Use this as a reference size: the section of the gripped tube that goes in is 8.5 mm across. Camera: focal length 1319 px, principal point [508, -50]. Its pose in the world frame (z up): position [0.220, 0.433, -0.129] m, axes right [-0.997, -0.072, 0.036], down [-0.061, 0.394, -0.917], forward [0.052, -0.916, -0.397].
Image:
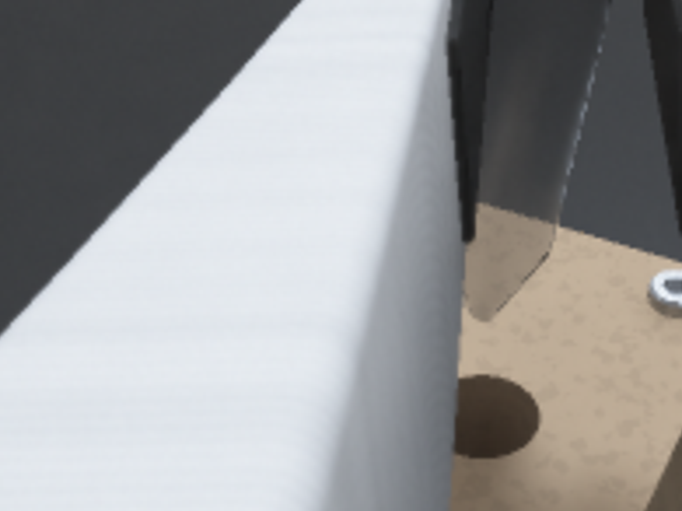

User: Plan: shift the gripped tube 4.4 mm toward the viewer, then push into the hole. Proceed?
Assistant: Not yet. Tilt the gripped tube's top 8° to the left, pivoting on its leading end. Then make that move, and slide it straight in.
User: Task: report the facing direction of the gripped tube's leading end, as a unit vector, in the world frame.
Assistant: [0.15, 0.00, -0.99]
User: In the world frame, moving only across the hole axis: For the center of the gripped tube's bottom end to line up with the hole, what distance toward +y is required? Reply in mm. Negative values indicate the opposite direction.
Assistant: 4.3
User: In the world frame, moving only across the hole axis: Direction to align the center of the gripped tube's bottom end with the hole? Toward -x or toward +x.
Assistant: -x
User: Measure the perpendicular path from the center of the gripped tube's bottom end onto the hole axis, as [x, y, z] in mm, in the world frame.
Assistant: [-0.6, 4.3, 0.0]
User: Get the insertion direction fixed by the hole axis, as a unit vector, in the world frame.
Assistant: [0.00, 0.00, -1.00]
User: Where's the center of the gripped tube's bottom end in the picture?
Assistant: [481, 312]
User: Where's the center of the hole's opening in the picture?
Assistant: [482, 415]
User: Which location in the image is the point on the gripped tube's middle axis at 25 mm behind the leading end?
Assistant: [541, 42]
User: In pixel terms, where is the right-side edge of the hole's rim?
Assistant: [540, 417]
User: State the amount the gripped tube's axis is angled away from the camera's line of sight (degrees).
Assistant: 51°
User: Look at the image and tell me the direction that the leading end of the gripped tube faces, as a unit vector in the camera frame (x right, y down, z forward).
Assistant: [-0.18, 0.90, 0.40]
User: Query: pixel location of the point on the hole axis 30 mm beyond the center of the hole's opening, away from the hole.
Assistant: [494, 84]
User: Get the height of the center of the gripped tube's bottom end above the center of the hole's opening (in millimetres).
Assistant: 6.6 mm
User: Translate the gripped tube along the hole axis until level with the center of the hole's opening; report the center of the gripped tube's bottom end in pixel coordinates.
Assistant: [479, 377]
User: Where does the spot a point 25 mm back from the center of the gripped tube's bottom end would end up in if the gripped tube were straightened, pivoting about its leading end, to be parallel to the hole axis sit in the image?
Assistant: [491, 35]
